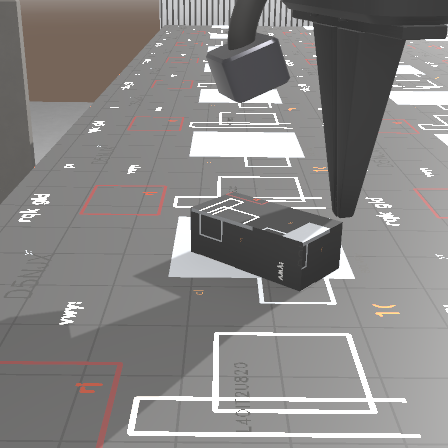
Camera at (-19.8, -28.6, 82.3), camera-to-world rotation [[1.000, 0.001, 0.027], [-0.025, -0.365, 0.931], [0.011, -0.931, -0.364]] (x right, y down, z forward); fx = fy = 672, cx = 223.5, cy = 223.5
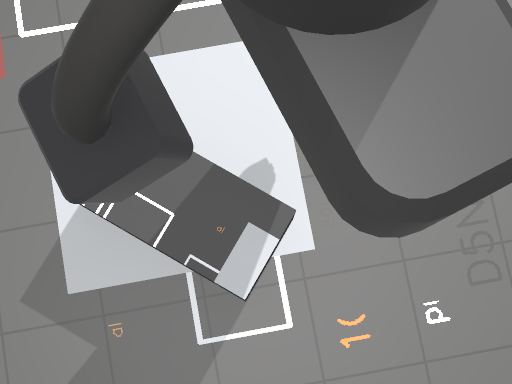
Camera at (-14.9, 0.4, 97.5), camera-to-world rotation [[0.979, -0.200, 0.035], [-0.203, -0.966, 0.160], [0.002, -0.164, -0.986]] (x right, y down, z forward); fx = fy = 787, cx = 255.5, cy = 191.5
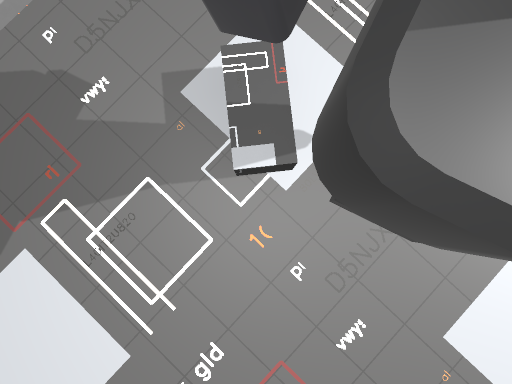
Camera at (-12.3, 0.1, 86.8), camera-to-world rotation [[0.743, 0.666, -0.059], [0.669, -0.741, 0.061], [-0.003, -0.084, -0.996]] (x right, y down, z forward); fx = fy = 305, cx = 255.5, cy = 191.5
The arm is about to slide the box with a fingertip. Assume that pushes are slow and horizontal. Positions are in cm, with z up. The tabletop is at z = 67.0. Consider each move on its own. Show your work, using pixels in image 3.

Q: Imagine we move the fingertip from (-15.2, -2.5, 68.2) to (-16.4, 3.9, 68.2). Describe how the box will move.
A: Center of mass: (258, 111)
Path: (192, 216) to (248, 127)
The line of the push goes through the center of mass.
The fingertip meets that side 52° from head-on, so it slides along it, and the force ends up right of the center of mass.
That turns it counterclockwise.
Answer: It slides, and turns counterclockwise by about 20° (seen from above).

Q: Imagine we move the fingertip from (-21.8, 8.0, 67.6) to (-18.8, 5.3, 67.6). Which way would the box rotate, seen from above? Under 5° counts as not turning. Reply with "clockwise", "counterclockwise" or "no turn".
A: Center of mass: (258, 111)
Path: (229, 31) to (236, 90)
Looking along the push, its line passes 1.2 cm right of the center of mass.
Pushing on the right turns it counterclockwise.
Answer: counterclockwise
